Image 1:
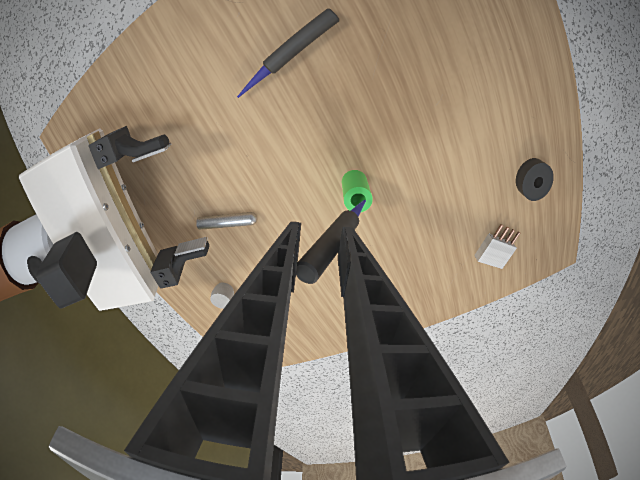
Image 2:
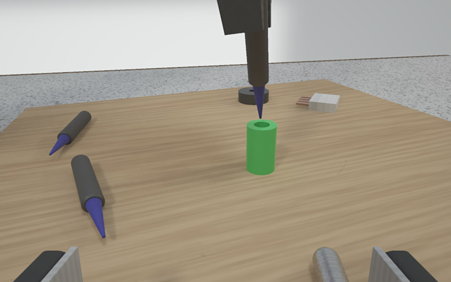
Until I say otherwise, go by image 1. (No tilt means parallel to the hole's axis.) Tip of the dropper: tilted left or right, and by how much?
Right by 22°
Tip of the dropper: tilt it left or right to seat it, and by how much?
Left by 22°
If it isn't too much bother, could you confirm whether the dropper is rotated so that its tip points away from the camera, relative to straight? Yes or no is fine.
Yes
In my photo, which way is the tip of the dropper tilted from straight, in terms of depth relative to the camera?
Away from the camera
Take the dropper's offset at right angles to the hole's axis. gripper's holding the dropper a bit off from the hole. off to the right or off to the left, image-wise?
to the right
